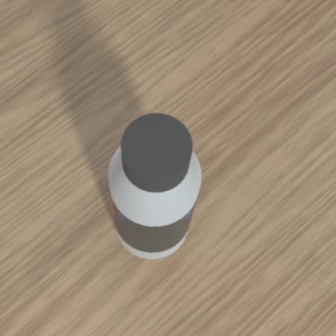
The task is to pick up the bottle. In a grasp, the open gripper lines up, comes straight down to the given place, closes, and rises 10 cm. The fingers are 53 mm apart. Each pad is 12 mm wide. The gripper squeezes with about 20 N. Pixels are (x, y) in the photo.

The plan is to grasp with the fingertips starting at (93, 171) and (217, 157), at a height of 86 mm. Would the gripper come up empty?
No.
